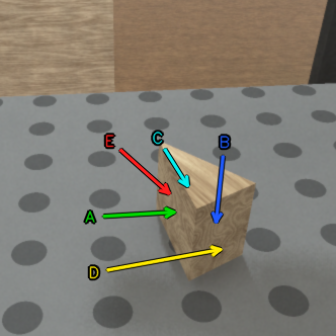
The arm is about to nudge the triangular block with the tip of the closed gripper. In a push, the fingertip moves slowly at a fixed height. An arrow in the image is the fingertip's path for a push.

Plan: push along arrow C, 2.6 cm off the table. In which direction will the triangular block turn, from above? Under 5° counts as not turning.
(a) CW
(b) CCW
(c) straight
b
